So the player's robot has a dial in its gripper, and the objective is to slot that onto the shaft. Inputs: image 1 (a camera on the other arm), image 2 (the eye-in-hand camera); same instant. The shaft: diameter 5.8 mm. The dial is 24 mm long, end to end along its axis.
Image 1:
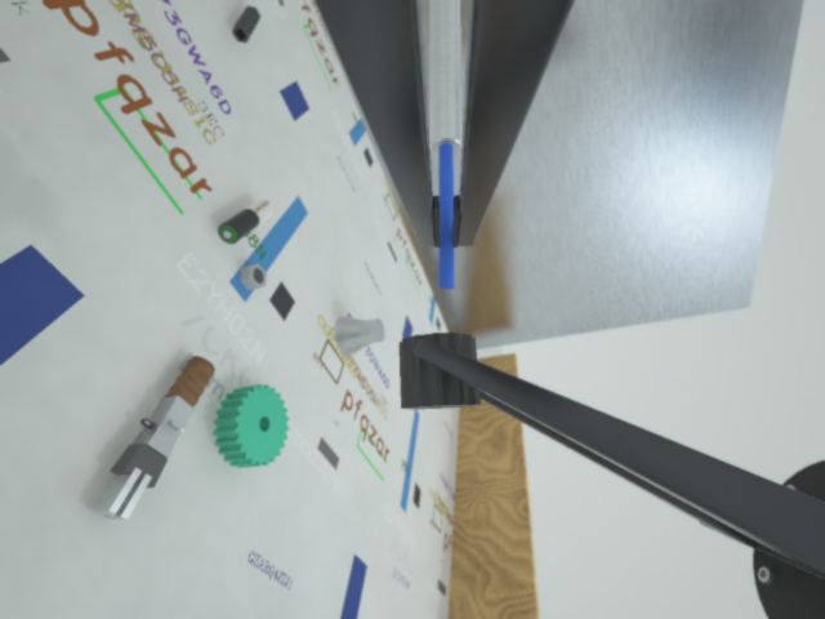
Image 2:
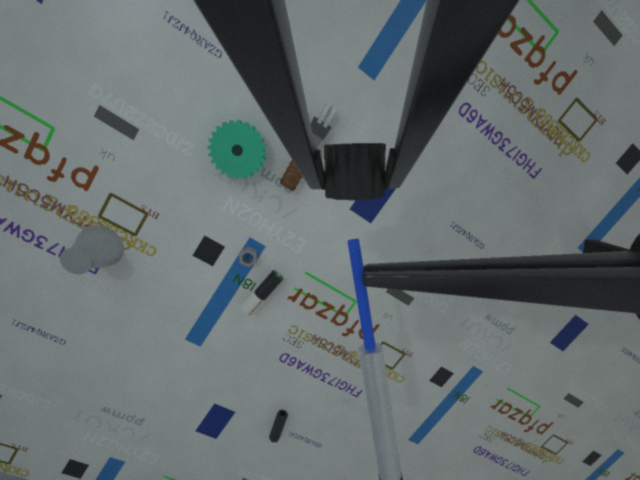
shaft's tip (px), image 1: [446, 287]
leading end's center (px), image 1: [436, 340]
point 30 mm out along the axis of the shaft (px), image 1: [447, 367]
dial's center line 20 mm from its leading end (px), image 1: [440, 396]
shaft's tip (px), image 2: [353, 240]
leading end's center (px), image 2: [354, 196]
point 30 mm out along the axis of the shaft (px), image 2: [343, 176]
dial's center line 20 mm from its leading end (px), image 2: [354, 152]
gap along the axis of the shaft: 20.1 mm
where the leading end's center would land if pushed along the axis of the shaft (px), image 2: [360, 237]
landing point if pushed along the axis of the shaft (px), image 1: [436, 286]
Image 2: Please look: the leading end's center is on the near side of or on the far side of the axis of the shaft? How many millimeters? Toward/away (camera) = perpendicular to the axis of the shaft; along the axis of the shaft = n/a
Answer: far side, 3.4 mm
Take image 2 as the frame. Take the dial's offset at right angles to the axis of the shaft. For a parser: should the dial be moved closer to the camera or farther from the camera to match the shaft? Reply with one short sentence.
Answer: It should be moved closer to the camera.
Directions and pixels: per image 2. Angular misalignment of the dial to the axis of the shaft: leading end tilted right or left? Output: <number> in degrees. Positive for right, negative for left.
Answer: -9
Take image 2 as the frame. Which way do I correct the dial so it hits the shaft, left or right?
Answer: left
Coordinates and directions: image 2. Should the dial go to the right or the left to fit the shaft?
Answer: It should go to the left.
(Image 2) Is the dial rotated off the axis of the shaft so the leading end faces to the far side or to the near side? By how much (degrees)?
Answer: far side, 4°
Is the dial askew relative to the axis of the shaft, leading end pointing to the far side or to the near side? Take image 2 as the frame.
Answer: far side
